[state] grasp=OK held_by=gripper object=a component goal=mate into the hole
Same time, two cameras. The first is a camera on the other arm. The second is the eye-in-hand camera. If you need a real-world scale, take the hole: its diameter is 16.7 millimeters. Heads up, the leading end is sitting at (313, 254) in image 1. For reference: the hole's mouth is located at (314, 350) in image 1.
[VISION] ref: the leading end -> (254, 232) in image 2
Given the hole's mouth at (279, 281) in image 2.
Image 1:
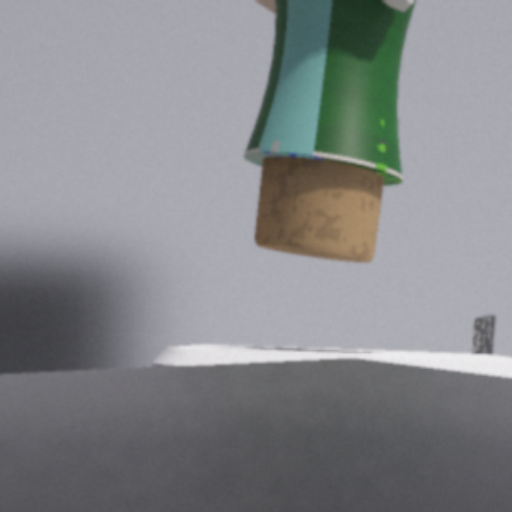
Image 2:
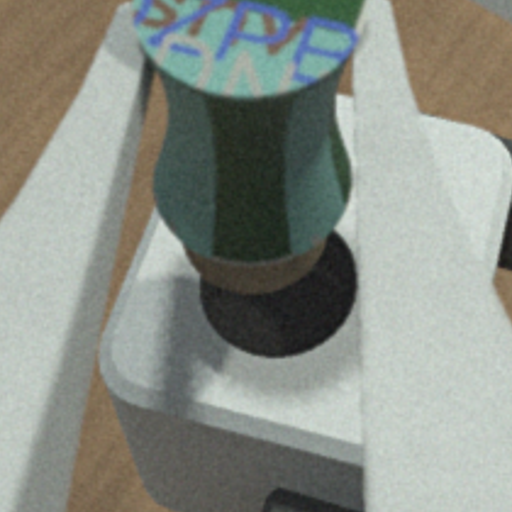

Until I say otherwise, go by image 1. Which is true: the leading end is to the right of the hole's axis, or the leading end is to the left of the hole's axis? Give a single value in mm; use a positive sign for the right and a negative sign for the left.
-0.4
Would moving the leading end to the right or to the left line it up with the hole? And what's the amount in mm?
right, 0.4 mm
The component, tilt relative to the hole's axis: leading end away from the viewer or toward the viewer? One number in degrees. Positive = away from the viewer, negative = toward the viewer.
1
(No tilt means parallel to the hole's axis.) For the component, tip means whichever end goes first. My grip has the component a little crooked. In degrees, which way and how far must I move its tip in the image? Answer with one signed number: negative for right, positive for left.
-6°
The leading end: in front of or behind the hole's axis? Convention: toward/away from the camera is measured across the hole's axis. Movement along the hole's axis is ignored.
behind
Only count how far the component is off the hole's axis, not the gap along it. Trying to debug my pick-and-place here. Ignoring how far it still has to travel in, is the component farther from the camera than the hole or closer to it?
Farther
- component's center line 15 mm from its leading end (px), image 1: (329, 125)
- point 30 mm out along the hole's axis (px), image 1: (321, 89)
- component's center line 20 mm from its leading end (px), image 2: (252, 114)
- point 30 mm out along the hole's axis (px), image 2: (267, 140)
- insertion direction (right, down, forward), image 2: [-0.05, 0.62, 0.79]
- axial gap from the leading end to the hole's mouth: 11.5 mm
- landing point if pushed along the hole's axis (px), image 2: (259, 281)
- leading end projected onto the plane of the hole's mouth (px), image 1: (311, 350)
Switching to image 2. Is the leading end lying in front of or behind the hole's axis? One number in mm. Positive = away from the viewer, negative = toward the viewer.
0.4
